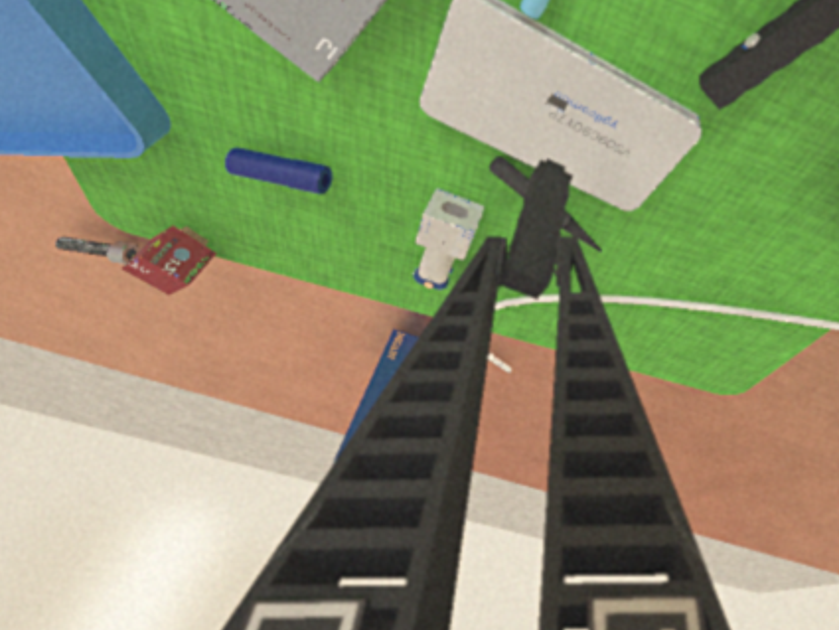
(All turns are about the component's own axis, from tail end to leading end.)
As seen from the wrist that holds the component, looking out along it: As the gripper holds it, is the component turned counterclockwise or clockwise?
Clockwise
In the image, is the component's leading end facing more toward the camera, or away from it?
Away
